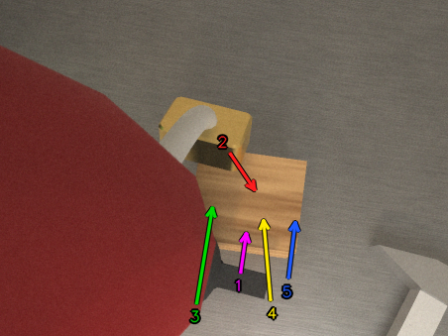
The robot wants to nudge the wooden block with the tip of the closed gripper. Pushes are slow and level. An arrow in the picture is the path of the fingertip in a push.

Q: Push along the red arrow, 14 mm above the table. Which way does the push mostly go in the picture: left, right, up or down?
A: down

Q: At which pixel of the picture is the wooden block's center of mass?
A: (247, 208)

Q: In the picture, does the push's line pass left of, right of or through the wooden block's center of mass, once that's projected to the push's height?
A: Right of it

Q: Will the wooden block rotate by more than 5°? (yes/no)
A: yes
